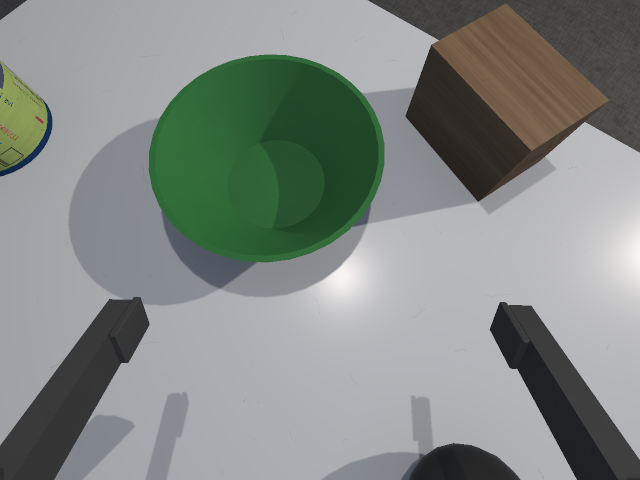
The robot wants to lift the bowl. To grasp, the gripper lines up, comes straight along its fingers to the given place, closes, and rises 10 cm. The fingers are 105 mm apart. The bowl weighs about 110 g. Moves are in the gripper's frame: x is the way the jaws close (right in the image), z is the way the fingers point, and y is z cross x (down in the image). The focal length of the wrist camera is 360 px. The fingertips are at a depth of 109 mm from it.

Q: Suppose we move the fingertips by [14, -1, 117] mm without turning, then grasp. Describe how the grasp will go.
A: It swings in the fingers, since they grip too far from its center of mass.

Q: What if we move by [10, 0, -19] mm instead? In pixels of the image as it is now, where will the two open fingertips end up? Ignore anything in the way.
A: [154, 361] and [561, 367]

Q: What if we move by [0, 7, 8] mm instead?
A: [160, 309] and [478, 314]

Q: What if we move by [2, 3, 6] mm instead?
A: [161, 302] and [489, 307]

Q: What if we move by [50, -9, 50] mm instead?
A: [313, 209] and [572, 213]
